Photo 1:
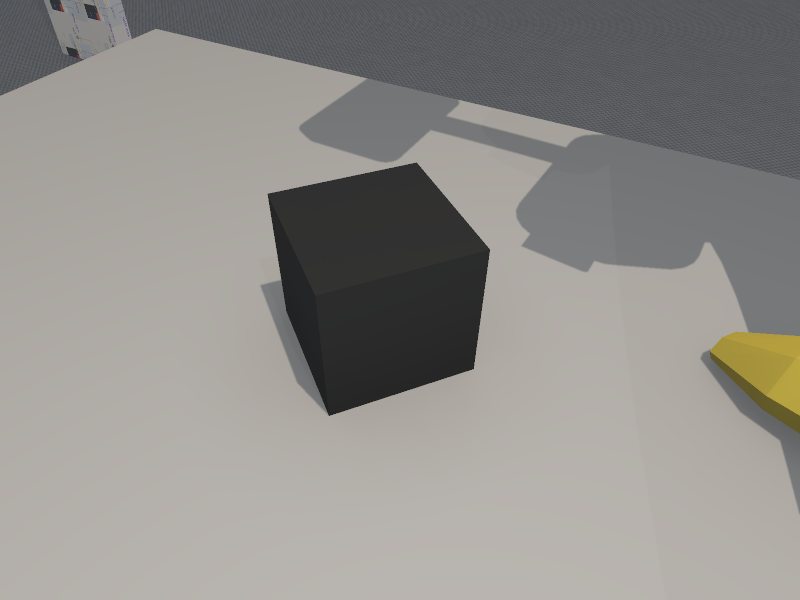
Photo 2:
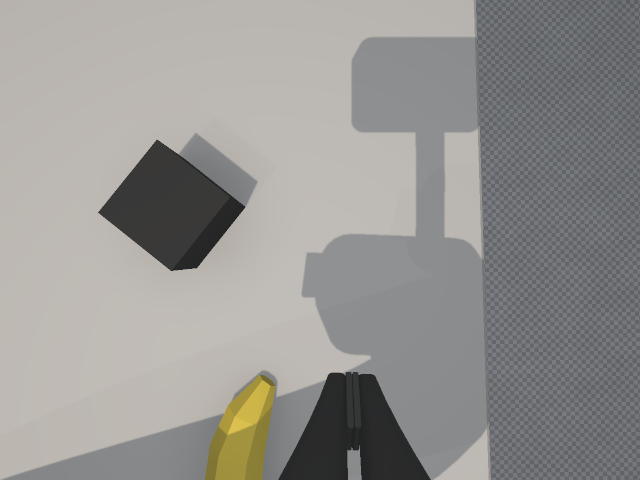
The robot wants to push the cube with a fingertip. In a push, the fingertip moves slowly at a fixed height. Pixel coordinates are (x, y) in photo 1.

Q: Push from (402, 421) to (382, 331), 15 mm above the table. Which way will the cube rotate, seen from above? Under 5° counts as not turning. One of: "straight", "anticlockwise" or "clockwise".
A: straight
